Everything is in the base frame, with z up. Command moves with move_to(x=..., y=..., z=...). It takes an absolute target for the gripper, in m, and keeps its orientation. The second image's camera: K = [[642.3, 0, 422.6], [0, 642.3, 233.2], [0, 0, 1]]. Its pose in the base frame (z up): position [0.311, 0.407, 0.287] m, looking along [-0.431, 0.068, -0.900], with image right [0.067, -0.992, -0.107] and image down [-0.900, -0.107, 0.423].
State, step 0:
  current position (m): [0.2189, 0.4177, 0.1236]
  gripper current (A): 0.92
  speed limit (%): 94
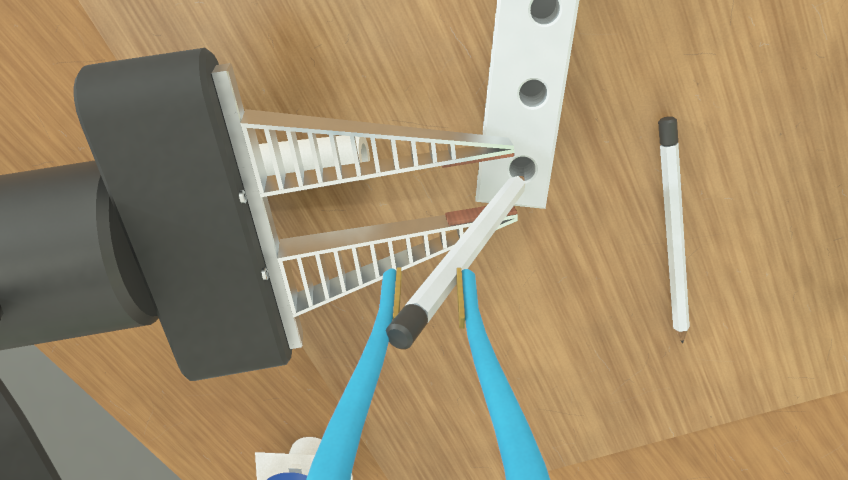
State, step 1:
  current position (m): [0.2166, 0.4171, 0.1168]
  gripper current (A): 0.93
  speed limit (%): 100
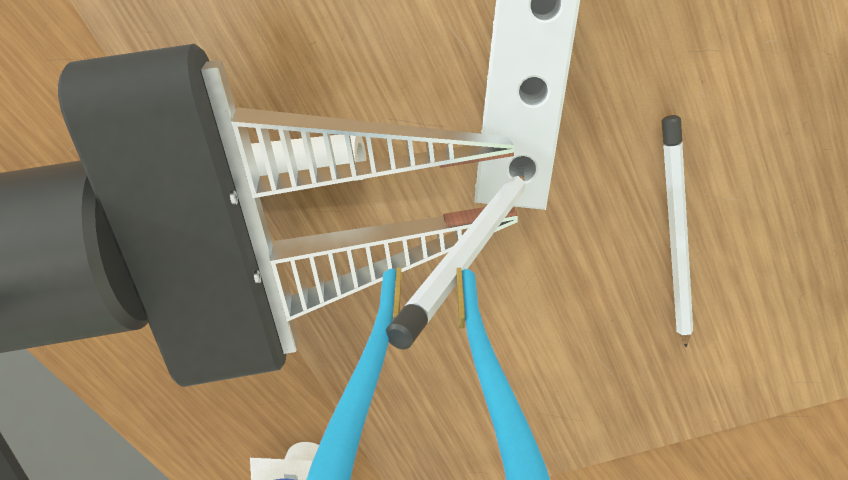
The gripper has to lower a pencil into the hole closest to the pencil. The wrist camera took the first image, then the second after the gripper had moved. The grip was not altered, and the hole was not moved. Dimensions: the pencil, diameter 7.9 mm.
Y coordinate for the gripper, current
0.4171 m

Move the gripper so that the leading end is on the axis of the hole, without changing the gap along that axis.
move_to(x=0.2166, y=0.4171, z=0.1168)

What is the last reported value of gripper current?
0.93 A

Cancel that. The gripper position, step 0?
[0.2189, 0.4177, 0.1236]

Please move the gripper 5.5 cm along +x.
move_to(x=0.2716, y=0.4171, z=0.1168)
